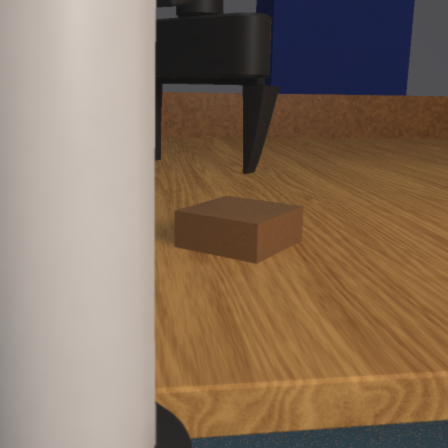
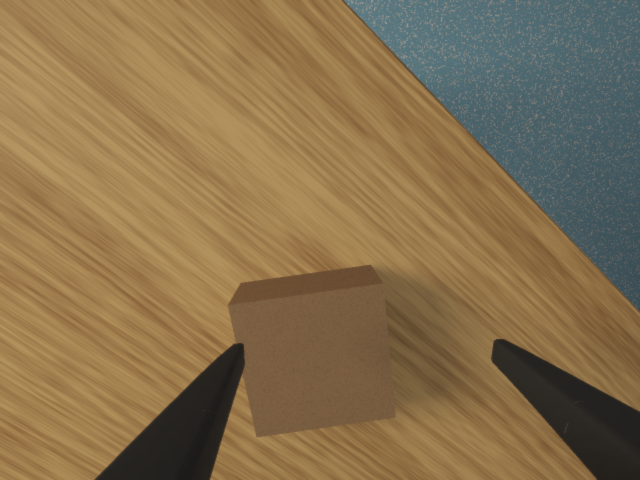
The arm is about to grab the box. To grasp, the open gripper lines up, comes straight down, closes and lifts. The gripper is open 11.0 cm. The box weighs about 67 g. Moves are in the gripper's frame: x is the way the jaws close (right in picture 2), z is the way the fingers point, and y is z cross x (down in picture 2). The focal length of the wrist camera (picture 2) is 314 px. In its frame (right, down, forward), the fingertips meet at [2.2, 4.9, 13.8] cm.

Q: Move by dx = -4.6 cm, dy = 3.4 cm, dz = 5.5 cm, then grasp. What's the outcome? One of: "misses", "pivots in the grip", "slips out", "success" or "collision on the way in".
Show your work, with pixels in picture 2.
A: Open fingertips: [190, 352] and [365, 349]
Their height above the table: 1.9 cm
Way in: a finger hits the box at [374, 356].
Answer: collision on the way in
